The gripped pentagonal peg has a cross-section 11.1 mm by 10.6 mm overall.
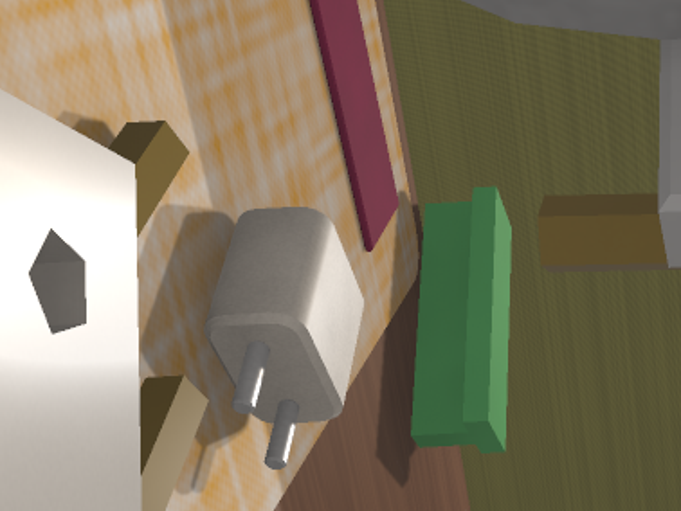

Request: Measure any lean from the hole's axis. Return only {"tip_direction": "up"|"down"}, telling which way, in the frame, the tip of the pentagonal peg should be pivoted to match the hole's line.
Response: {"tip_direction": "down"}
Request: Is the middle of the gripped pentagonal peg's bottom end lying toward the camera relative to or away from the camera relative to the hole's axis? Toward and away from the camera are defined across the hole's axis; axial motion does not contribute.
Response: away
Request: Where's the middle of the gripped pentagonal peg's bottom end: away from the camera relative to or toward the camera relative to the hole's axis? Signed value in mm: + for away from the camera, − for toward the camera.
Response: 25.0
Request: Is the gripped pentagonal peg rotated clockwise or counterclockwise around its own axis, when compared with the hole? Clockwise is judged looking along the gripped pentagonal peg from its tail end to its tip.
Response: clockwise
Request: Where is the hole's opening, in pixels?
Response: (61, 284)
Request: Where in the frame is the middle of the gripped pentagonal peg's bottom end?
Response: (544, 236)
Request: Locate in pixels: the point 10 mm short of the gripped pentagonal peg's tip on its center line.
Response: (614, 234)
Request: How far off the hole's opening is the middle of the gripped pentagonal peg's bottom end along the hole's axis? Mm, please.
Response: 55.5 mm
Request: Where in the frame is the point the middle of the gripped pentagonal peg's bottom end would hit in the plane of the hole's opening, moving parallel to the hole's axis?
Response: (154, 258)
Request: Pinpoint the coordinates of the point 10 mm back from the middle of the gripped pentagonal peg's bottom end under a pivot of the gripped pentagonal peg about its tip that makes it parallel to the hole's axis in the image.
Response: (614, 232)
